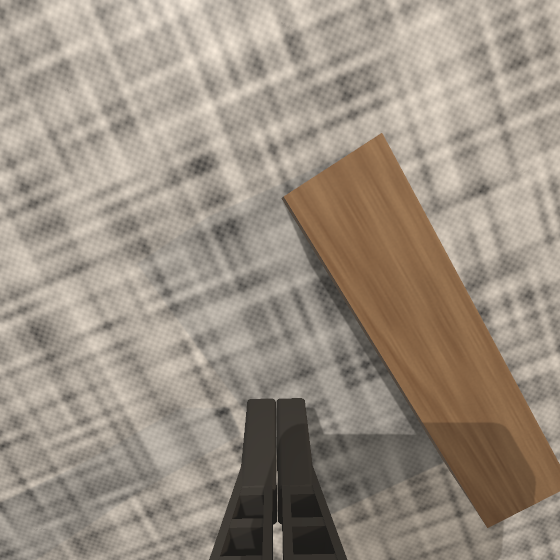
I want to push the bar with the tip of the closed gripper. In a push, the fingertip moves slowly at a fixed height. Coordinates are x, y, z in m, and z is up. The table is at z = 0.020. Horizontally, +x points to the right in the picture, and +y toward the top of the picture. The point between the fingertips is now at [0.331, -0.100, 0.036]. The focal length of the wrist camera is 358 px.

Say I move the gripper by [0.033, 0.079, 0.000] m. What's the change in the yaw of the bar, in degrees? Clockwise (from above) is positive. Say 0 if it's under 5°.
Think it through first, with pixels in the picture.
The push goes from [276, 414] to [384, 181].
In the picture, it goes mostly up.
The center of mass is at [420, 336].
The push's line passes left of the center of mass.
Pushing up, left of the center of mass, turns it clockwise.
Answer: 27

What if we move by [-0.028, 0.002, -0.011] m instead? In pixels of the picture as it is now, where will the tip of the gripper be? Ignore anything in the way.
[202, 393]

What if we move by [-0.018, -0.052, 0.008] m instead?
[225, 558]

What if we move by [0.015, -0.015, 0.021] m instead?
[325, 499]
